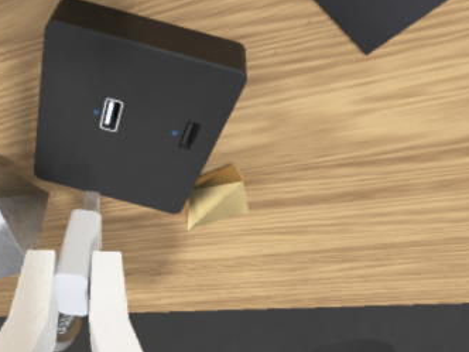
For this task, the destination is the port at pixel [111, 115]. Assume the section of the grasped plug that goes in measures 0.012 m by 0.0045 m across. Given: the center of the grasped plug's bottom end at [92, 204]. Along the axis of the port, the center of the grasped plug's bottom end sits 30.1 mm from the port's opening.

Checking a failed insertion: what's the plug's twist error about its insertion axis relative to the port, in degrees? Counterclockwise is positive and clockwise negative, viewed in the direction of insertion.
10°
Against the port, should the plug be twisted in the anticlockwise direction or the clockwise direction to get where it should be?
clockwise
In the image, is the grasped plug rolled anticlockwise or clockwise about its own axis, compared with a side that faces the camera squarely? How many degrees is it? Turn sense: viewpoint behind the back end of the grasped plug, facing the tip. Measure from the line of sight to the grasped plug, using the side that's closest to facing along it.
10° anticlockwise
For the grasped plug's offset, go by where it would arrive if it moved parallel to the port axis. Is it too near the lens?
No
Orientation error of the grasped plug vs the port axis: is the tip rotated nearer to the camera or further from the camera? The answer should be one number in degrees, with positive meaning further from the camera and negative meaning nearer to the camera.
6
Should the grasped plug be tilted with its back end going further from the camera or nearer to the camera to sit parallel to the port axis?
further
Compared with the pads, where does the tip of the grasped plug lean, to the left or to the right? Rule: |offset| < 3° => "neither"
right
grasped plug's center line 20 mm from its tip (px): [82, 249]
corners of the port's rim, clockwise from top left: [107, 99], [122, 103], [114, 130], [101, 127]
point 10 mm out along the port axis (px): [106, 133]
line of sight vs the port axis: 39°
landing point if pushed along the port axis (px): [108, 145]
